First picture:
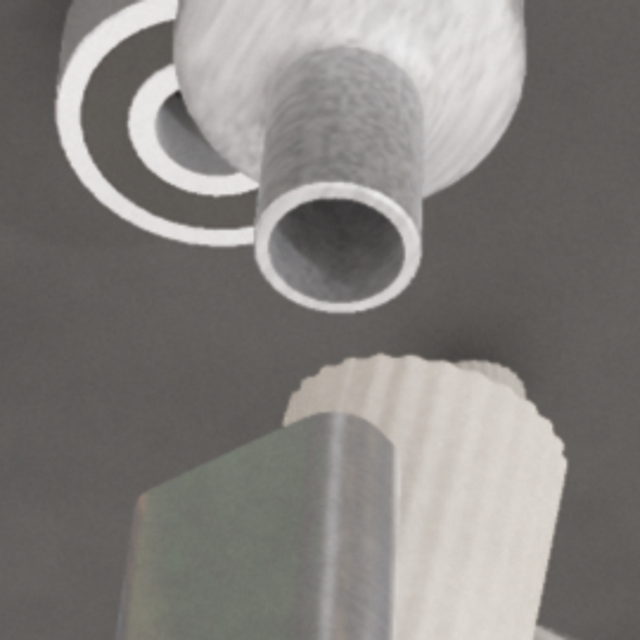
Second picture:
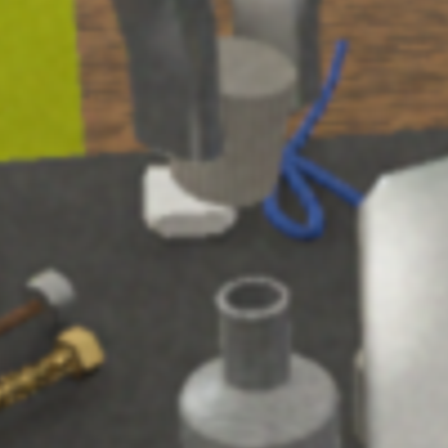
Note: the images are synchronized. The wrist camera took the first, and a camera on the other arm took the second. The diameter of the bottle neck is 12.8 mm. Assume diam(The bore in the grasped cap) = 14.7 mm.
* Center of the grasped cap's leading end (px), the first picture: (425, 446)
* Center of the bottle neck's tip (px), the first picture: (336, 252)
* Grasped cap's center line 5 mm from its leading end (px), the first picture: (410, 507)
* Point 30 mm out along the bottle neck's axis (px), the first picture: (315, 565)
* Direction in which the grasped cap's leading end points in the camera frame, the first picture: [0.21, -0.89, 0.41]
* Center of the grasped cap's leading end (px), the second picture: (223, 174)
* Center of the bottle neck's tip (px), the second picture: (253, 296)
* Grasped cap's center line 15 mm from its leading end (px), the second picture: (233, 103)
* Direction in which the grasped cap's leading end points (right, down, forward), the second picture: [-0.11, 0.84, 0.53]
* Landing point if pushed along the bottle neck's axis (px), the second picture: (229, 278)
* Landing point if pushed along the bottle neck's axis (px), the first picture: (430, 229)
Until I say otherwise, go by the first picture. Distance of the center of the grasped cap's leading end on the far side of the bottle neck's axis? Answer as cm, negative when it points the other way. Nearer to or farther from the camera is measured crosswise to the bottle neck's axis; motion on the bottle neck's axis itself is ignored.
-0.3
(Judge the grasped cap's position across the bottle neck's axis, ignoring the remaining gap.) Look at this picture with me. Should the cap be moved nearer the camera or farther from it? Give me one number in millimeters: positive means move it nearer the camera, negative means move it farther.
-3 mm
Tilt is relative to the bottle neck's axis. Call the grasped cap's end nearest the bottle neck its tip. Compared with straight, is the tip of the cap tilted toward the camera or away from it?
The tip is tilted 8° toward the camera.
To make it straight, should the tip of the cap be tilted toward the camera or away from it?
The tip should be tilted 8° away from the camera.
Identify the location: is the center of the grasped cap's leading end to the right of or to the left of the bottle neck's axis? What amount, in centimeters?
0.7 cm right
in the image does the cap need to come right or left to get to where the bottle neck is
left
